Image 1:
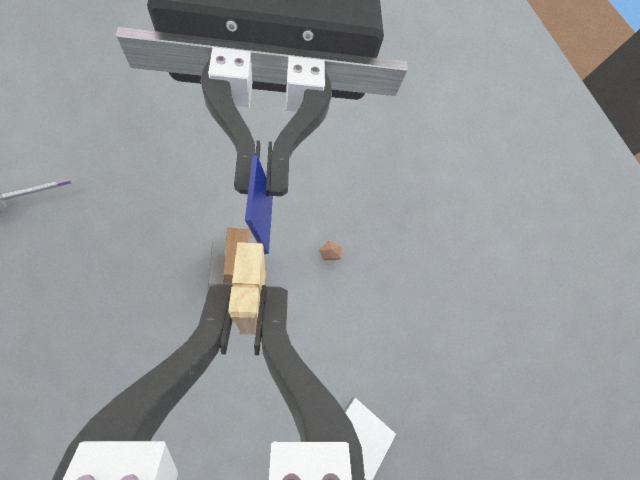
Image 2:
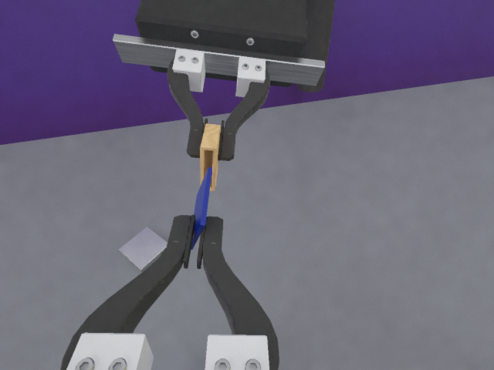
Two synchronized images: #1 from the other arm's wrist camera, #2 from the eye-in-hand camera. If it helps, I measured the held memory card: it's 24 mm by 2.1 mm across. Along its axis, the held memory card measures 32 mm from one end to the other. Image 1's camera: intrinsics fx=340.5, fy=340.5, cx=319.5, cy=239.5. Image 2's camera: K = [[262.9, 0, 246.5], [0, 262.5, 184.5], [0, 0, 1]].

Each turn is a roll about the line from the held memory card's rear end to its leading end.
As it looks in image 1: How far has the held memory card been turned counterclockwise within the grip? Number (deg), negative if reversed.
+16

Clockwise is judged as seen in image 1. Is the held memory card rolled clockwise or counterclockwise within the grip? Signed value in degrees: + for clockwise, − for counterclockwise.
-16

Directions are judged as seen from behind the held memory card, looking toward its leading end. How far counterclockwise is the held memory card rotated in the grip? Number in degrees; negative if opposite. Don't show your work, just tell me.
-16

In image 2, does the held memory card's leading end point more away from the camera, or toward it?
Away
